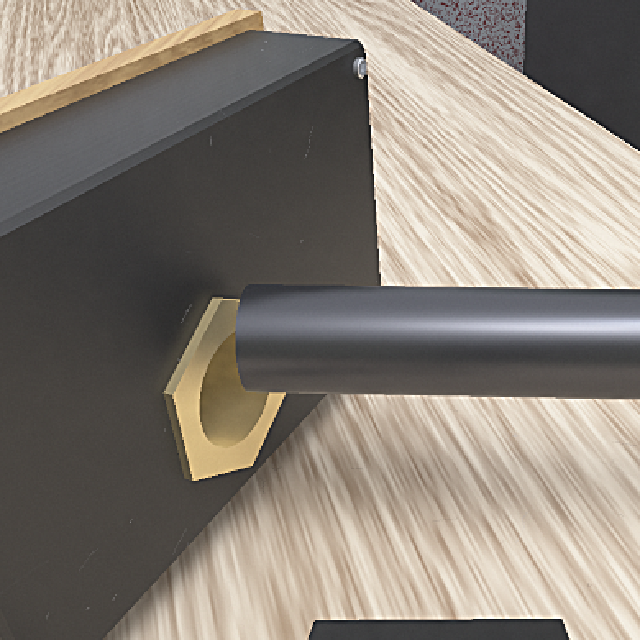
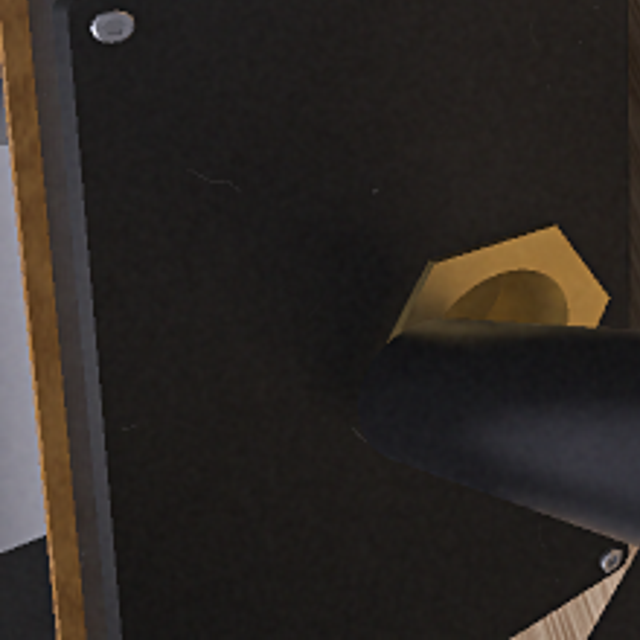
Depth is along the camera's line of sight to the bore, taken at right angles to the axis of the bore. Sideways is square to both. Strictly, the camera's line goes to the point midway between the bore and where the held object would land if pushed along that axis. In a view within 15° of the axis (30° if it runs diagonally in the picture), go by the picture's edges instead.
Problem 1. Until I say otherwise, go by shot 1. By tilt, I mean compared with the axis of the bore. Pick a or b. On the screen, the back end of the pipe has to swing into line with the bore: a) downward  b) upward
a
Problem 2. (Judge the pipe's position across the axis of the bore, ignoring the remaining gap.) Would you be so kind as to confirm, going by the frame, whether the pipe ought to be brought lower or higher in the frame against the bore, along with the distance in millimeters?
Lower, 10.4 mm
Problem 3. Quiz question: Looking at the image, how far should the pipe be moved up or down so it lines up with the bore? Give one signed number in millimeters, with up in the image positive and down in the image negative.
-10.4 mm
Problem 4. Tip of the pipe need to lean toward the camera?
No
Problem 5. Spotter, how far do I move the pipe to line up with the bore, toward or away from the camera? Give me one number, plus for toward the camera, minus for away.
-8.8 mm
